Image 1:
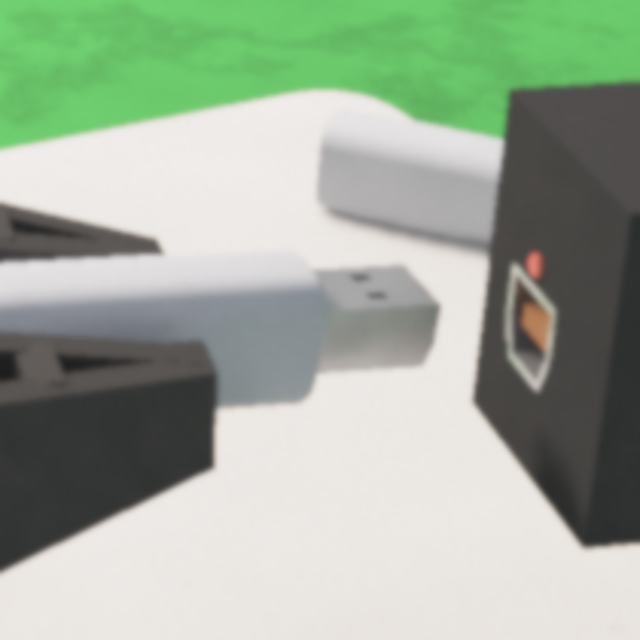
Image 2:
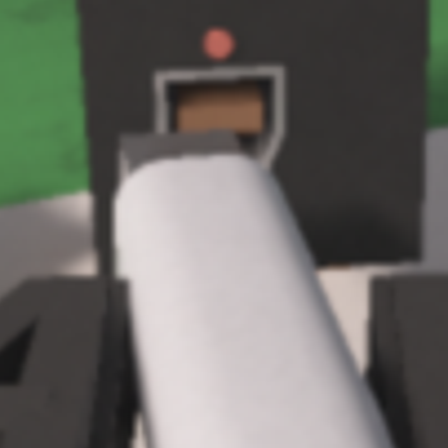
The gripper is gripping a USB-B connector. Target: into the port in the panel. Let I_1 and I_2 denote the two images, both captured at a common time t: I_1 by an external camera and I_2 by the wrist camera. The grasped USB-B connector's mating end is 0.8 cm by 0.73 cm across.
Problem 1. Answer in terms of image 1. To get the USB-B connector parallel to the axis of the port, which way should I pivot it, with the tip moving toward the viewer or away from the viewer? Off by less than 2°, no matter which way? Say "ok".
toward

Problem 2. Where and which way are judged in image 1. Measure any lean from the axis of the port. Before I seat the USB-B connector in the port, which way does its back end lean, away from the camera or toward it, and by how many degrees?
Toward the camera, by 6 degrees.

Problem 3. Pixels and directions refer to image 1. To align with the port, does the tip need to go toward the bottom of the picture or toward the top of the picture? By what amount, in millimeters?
1.9 mm down

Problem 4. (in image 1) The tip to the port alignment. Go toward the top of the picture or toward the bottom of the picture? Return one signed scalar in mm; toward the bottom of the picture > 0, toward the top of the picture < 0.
+1.9

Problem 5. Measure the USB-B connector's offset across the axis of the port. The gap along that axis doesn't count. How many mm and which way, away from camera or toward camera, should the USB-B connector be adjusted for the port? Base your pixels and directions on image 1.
3.2 mm toward the camera.

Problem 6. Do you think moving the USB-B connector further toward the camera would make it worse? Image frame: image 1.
No

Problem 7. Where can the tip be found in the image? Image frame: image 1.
(418, 318)

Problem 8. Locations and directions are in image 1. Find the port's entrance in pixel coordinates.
(529, 330)

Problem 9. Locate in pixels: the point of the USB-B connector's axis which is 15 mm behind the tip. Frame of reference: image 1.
(269, 327)

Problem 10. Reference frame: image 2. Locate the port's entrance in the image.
(221, 123)

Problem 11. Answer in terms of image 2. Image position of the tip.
(177, 178)

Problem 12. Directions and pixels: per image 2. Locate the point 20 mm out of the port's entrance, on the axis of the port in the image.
(239, 248)

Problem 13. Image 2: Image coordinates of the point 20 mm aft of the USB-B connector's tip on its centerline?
(215, 306)

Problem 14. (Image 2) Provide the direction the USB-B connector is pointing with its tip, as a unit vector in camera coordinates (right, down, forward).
[-0.15, -0.39, 0.91]

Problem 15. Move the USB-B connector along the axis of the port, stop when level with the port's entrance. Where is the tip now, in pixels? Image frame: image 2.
(173, 124)

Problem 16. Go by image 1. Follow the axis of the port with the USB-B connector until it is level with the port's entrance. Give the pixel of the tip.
(513, 310)

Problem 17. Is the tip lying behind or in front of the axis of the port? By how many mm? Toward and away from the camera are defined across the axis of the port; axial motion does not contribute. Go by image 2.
0.4 mm in front

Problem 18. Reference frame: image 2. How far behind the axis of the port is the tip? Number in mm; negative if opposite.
-0.4
